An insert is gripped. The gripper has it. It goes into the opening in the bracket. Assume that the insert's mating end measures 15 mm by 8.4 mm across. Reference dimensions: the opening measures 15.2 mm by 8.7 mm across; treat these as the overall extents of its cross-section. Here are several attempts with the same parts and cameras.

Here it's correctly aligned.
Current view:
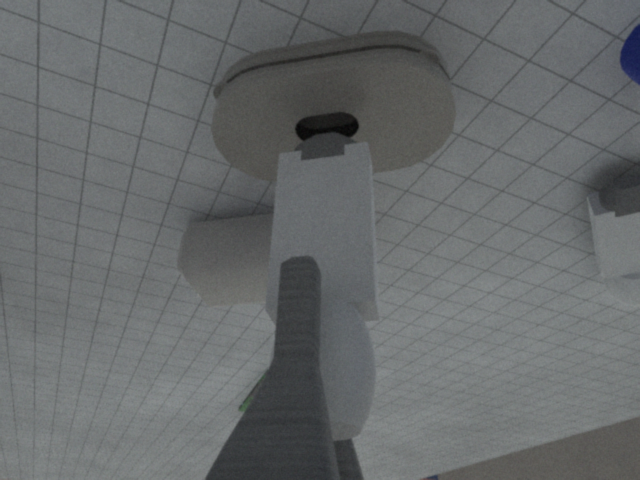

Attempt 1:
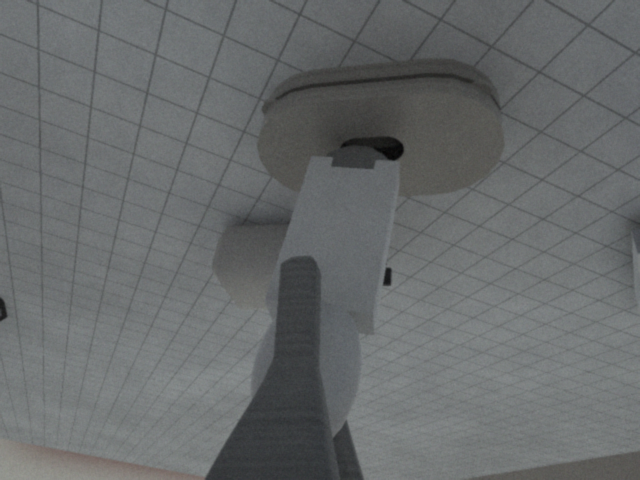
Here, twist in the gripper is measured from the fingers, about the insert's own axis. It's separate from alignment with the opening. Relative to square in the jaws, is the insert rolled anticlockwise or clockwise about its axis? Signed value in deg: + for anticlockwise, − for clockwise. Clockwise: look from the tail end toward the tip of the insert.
-3.9
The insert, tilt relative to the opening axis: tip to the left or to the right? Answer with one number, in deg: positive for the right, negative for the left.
5.7
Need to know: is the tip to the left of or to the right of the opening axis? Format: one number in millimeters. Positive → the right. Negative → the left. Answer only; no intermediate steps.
-2.6
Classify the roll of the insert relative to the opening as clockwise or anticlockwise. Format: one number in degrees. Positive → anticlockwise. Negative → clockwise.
-4.1
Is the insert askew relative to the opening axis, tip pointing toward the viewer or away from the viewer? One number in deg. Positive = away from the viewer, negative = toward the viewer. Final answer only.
3.6
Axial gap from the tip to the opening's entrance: 1.1 mm

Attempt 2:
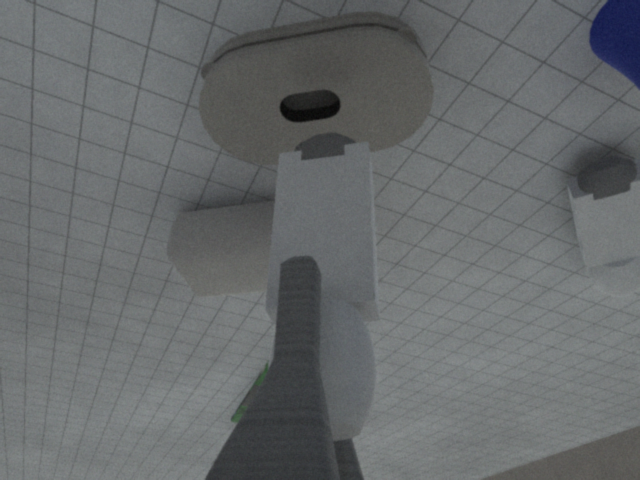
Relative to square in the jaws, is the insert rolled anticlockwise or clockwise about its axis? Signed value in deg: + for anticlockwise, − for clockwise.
0.0
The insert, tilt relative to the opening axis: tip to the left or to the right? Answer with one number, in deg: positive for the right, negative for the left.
0.0
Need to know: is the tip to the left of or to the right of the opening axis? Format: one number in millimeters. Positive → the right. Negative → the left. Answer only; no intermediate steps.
4.2
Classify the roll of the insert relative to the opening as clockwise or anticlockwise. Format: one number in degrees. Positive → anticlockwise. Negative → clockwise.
0.0
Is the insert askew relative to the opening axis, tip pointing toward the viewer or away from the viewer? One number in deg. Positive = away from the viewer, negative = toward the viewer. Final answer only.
-3.2
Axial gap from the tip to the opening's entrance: 11.6 mm

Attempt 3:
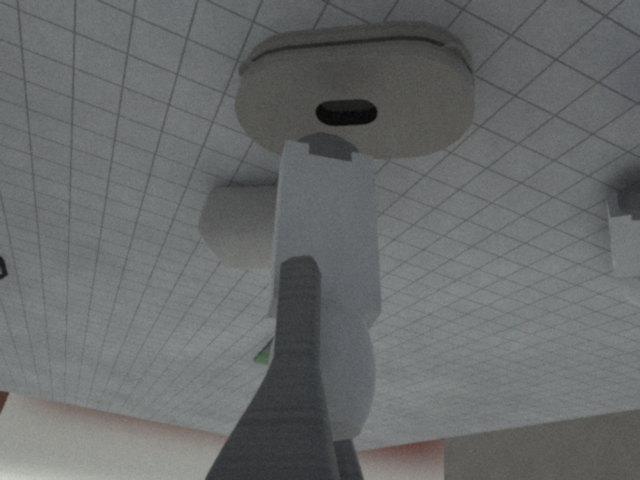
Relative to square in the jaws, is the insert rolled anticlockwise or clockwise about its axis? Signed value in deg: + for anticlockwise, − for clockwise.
-25.0
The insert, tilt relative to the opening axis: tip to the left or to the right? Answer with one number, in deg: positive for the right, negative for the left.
-5.6
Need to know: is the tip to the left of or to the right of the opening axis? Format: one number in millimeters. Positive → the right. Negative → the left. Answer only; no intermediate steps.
-3.7
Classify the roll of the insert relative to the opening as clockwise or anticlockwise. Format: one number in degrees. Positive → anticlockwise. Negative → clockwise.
-25.0
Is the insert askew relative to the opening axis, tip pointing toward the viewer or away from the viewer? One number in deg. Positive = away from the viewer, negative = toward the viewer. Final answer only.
5.5
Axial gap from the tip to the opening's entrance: 9.0 mm

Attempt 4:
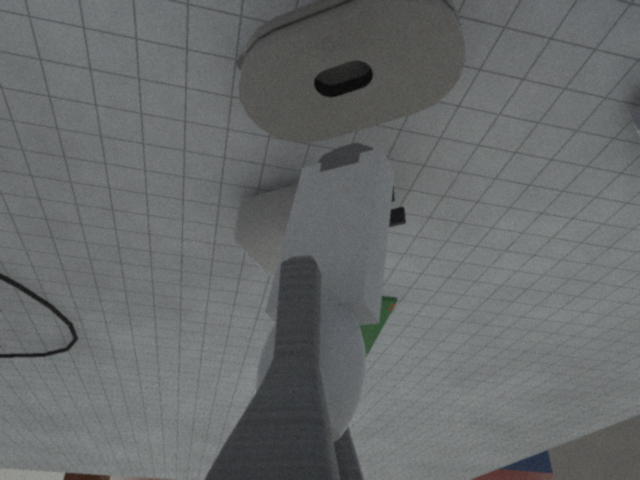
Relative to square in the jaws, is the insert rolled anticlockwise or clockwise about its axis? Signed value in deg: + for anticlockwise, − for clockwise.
15.3
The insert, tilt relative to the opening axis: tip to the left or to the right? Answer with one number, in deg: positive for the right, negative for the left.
7.8
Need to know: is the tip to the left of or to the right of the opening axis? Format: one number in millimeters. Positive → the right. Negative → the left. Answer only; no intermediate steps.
1.7
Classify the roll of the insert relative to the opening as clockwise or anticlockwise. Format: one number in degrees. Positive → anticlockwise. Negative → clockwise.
3.5
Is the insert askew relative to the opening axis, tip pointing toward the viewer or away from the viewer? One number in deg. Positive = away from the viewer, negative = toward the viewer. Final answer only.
3.1
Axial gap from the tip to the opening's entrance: 19.9 mm
